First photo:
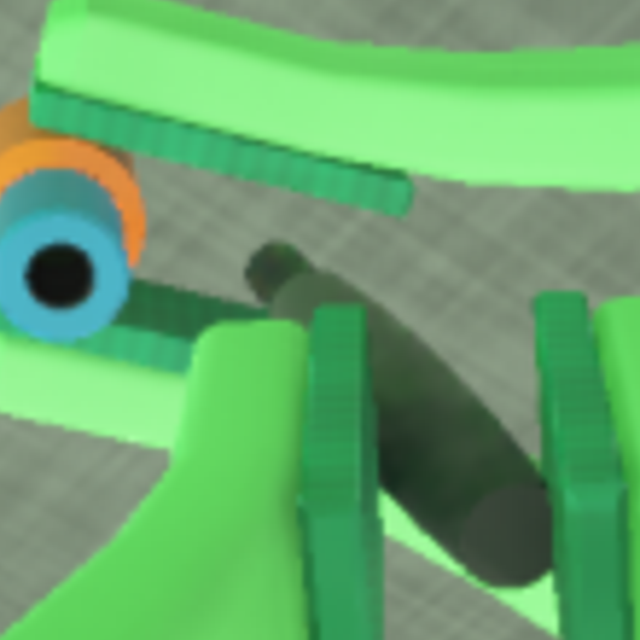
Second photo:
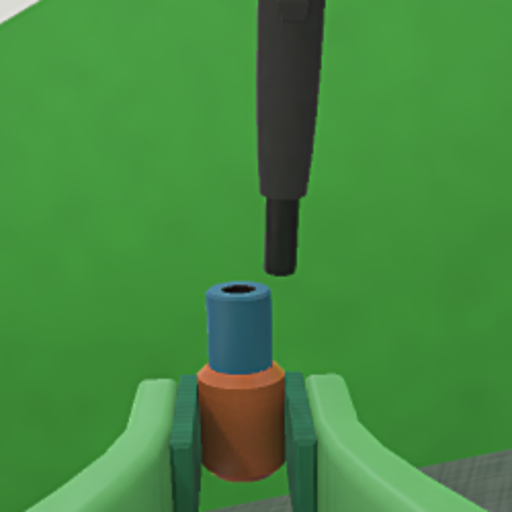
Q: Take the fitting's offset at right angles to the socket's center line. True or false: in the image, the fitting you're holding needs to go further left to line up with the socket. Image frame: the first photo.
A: True
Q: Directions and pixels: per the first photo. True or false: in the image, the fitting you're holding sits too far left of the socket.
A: False
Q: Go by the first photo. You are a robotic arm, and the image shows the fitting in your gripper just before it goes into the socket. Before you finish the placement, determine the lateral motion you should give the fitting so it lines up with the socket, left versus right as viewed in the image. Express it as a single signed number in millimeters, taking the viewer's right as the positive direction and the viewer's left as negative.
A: -12 mm
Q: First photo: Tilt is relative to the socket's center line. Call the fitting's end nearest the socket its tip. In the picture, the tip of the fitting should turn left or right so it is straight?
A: right
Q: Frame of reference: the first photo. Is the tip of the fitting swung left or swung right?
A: It's swung left.
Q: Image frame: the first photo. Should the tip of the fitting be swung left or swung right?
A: It should be swung right.
